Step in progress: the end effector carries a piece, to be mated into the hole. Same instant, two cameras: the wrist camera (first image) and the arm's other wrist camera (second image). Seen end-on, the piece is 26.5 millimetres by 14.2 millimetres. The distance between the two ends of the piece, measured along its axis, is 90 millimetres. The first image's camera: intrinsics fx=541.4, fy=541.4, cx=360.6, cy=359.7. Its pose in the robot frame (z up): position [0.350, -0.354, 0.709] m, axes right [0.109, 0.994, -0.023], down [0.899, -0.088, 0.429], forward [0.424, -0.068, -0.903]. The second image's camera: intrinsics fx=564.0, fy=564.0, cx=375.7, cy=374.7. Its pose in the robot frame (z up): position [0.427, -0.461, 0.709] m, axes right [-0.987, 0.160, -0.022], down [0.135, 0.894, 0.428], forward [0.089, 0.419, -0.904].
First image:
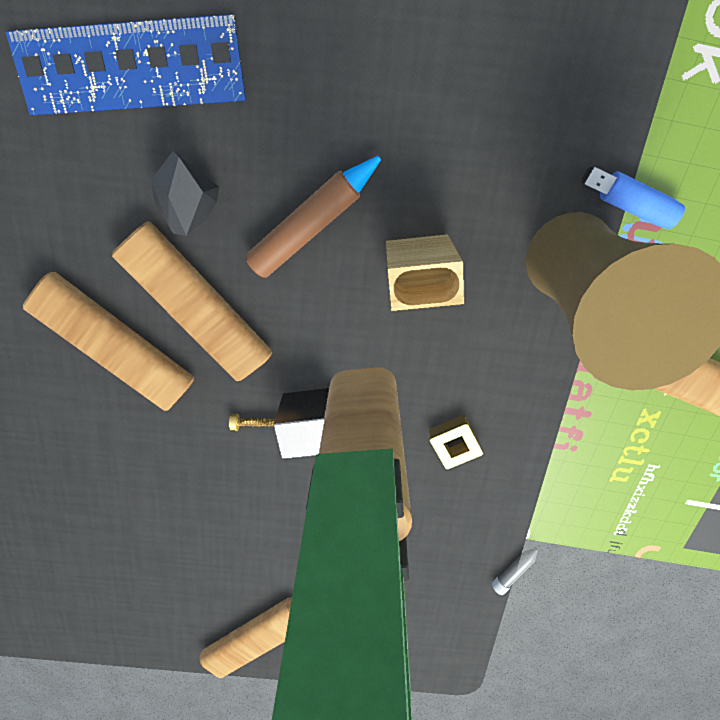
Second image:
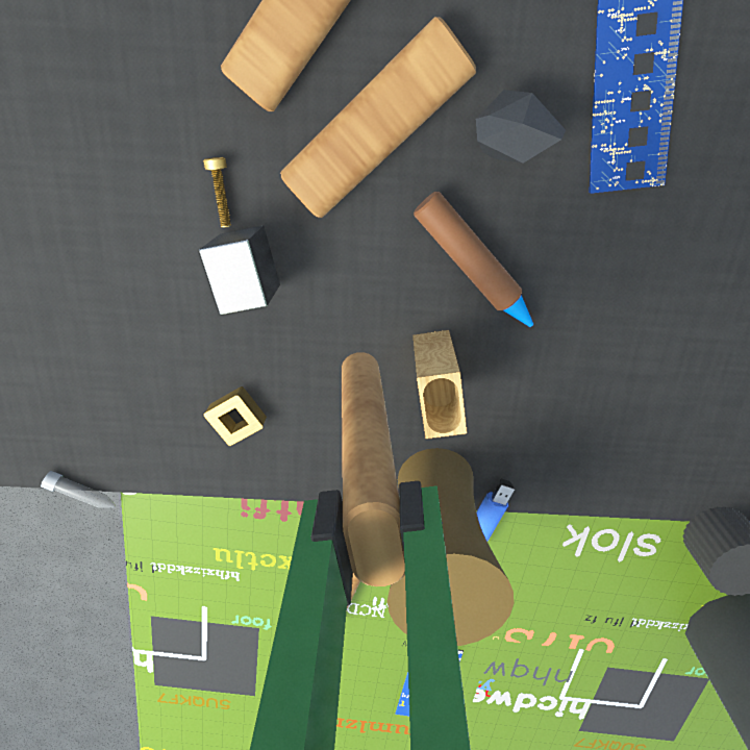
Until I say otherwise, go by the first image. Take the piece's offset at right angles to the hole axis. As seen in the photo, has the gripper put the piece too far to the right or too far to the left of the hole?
It has put it too far to the left.
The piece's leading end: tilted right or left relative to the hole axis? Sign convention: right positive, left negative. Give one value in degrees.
-1
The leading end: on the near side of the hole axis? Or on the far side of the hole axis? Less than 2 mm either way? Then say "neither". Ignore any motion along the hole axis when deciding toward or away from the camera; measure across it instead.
far side
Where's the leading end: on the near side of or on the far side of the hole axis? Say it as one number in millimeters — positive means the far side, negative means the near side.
29.4
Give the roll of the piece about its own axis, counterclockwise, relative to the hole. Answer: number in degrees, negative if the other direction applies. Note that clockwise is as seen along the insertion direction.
0
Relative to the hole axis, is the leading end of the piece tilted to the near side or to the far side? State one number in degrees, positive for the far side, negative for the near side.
5
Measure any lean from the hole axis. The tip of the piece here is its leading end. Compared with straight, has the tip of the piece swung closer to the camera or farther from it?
farther
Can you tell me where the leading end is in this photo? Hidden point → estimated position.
(363, 383)
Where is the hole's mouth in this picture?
(426, 286)
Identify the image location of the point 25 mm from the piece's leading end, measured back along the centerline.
(362, 411)
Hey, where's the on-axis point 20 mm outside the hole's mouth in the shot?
(430, 302)
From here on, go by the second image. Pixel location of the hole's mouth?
(442, 406)
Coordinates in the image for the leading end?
(362, 382)
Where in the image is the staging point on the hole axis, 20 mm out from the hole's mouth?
(446, 429)
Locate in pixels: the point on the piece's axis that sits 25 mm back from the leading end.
(365, 415)
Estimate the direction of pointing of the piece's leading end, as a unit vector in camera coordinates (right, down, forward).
[-0.06, -0.43, 0.90]
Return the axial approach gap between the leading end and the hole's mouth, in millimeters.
26.8
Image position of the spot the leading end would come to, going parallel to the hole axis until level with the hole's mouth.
(365, 355)
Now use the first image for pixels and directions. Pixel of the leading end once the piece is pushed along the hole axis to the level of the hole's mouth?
(364, 355)
